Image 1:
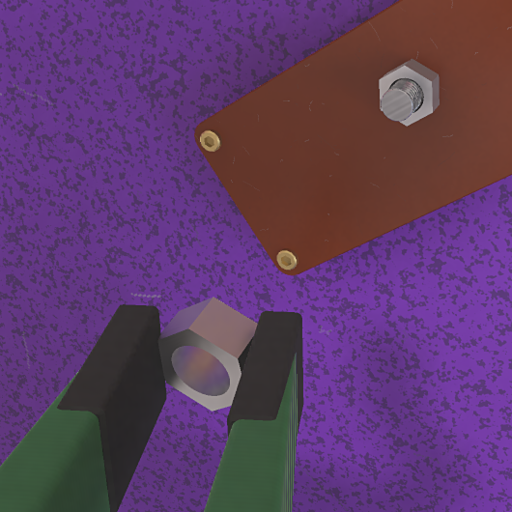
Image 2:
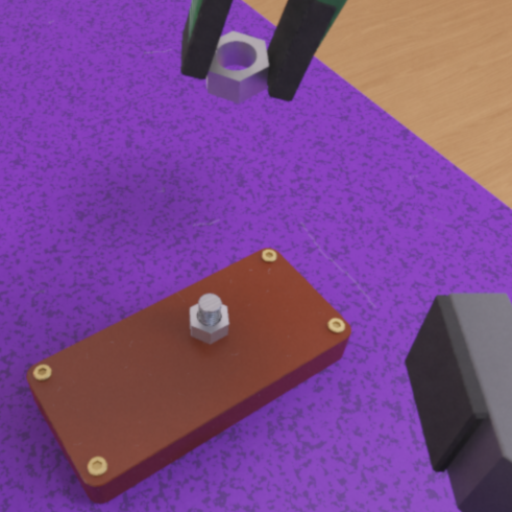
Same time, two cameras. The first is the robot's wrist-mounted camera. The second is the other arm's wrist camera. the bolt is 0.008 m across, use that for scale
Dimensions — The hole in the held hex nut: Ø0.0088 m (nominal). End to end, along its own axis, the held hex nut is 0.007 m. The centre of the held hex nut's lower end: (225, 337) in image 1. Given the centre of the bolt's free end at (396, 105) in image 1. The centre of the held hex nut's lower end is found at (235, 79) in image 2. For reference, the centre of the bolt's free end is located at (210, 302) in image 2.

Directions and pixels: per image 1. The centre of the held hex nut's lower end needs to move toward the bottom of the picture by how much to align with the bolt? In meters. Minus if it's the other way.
-0.0063

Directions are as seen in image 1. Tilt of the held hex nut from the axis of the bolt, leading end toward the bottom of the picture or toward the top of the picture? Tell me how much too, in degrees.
Up, 11°

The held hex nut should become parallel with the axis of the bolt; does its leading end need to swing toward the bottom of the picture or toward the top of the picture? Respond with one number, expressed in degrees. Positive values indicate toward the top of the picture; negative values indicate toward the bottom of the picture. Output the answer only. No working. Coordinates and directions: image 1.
-11

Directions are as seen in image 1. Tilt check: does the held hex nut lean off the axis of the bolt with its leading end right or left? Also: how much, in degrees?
Right, 3°
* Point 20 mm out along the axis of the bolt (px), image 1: (368, 133)
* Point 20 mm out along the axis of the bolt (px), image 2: (212, 263)
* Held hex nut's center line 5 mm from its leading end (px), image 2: (236, 62)
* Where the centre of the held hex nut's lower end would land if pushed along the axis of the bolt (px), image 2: (217, 317)
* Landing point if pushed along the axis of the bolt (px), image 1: (405, 132)
